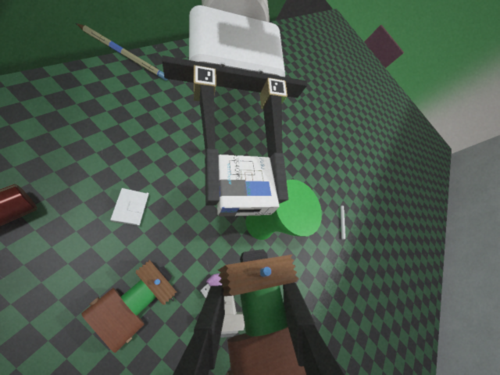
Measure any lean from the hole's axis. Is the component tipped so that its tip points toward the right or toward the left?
Its tip points toward the left.
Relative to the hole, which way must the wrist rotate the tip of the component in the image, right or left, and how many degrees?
Right, 3 degrees
